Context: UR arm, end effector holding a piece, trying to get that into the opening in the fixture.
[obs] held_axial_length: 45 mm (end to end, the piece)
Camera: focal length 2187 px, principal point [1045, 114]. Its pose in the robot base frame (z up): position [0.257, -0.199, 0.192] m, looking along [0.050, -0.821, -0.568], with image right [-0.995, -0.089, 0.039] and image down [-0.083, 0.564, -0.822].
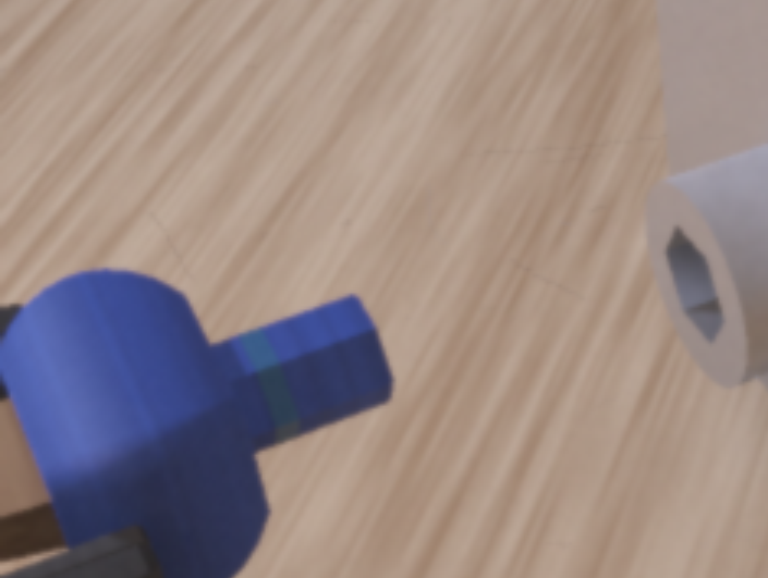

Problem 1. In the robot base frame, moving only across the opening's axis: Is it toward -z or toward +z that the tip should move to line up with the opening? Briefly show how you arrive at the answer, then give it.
Move toward the bottom of the picture ≈ 4.9 mm, along [-0.42, 0.50, -0.75]
Move further from the camera ≈ -2.8 mm, along [0.48, -0.58, -0.66]
z: 4.9 × -0.75 + -2.8 × -0.66 = -1.8 mm
=> -z
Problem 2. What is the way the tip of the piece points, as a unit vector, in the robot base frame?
[-0.78, -0.62, 0.03]
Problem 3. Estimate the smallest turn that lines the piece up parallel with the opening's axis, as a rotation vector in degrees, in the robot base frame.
[1, -1, 1]
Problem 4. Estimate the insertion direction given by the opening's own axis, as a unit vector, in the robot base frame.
[-0.77, -0.64, 0.00]
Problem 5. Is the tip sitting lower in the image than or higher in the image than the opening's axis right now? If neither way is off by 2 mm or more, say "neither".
Higher
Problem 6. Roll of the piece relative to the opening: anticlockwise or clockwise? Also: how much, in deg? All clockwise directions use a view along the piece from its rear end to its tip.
2 degrees clockwise
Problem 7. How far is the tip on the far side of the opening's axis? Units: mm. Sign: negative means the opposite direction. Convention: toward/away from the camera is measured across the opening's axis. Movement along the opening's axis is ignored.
2.8
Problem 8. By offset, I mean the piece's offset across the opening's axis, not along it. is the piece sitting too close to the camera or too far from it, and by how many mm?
too far from the camera, 2.8 mm
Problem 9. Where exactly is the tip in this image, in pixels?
[374, 347]
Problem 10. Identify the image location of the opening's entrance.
[694, 285]
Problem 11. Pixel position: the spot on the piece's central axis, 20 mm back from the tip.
[152, 429]
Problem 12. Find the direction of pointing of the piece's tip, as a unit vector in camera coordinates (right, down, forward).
[0.84, -0.31, 0.45]
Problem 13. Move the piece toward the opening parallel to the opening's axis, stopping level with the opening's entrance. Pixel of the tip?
[668, 241]
